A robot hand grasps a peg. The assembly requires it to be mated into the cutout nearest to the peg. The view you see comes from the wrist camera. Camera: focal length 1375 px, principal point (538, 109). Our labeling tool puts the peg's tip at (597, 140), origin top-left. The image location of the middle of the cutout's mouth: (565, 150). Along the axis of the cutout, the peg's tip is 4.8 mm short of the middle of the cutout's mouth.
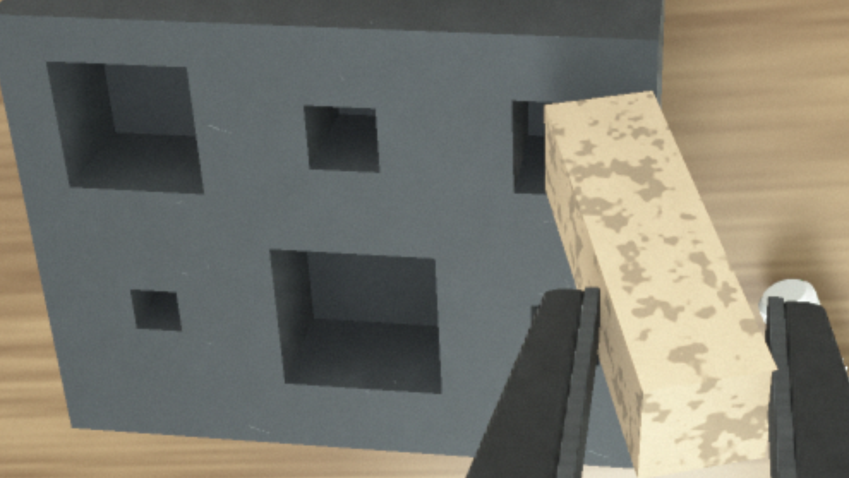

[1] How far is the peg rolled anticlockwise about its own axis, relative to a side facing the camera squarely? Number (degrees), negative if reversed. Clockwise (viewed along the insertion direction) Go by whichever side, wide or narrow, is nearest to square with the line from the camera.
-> -17
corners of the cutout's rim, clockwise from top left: (511, 100), (619, 105), (617, 198), (513, 193)
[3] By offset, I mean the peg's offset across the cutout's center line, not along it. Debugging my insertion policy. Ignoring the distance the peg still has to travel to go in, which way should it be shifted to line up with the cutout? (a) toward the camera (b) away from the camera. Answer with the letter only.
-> b
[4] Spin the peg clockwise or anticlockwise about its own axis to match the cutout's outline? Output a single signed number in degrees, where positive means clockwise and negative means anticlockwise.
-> 0
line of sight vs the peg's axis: 42°
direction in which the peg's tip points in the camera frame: [-0.20, -0.60, 0.77]
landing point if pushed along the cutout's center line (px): (600, 124)
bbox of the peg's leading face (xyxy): [544, 90, 652, 188]
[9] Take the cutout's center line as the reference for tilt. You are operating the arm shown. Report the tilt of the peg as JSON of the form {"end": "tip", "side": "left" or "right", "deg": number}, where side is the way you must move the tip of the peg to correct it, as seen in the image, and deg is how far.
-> {"end": "tip", "side": "right", "deg": 20}
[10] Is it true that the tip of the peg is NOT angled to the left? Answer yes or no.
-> no
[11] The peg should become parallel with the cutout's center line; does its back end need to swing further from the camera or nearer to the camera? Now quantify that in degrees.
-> nearer, 8°
